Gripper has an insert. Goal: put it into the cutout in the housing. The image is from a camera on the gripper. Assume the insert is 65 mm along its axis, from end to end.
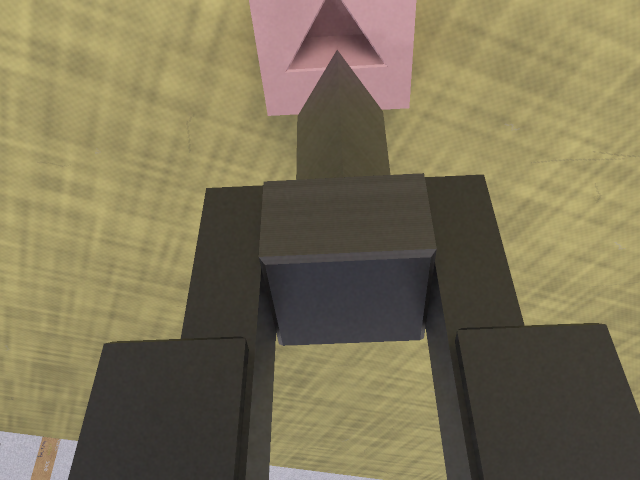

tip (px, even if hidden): (339, 92)
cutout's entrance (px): (334, 43)
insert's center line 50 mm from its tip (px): (346, 245)
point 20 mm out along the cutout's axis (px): (336, 88)
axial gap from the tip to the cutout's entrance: 21 mm
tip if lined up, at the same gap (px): (336, 91)

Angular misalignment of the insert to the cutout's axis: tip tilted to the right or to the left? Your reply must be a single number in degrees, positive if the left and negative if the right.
0

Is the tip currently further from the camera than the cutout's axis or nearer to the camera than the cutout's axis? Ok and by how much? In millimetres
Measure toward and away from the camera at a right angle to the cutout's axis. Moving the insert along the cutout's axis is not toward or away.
0 mm

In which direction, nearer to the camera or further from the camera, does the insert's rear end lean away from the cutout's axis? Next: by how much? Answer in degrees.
0°
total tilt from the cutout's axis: 0°
